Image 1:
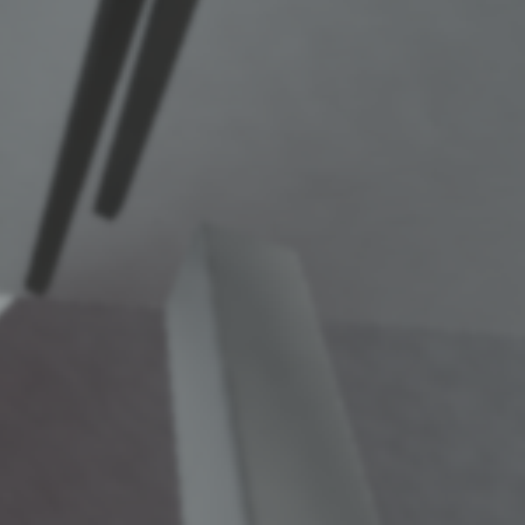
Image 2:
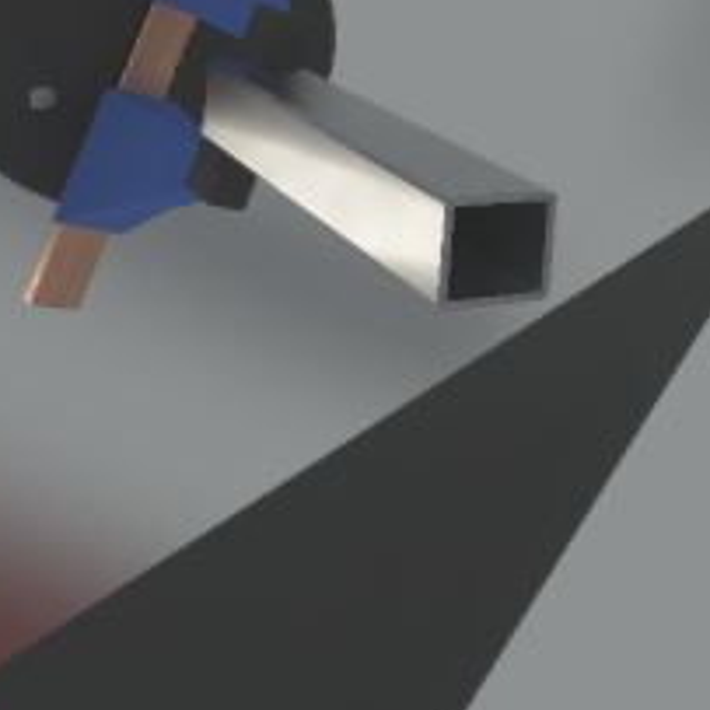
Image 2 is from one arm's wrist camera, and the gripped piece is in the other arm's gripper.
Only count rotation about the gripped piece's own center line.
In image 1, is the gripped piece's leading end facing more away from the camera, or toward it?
away

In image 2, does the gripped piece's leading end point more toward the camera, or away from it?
toward

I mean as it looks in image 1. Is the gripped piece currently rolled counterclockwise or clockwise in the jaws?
clockwise

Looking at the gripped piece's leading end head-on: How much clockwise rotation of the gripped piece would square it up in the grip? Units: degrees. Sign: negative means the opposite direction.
16
